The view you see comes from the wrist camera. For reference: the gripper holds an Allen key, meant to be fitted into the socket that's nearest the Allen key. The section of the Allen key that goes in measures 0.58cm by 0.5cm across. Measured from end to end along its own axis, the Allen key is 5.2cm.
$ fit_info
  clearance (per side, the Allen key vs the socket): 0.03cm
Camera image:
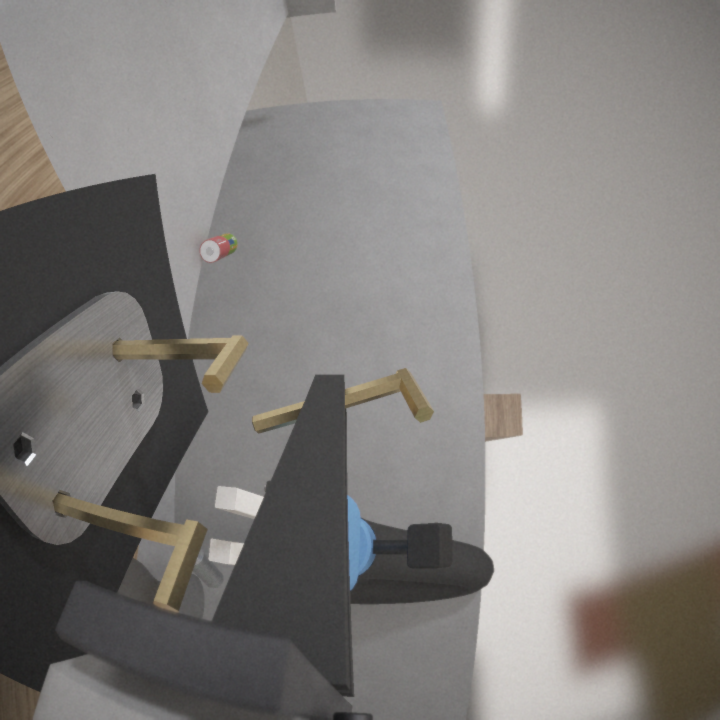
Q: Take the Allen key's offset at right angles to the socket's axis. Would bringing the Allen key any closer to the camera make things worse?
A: No
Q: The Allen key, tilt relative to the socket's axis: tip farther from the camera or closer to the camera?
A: closer
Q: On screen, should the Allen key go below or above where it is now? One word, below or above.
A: above
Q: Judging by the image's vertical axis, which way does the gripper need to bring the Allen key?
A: Up
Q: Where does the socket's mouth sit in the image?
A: [138, 400]
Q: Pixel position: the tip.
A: [254, 425]
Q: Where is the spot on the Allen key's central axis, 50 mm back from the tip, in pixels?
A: [409, 379]
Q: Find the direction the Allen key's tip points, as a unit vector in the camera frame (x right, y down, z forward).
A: [-0.96, 0.28, -0.07]
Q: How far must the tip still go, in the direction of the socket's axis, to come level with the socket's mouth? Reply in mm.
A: 42 mm
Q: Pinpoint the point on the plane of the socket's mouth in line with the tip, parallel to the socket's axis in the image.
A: [145, 417]
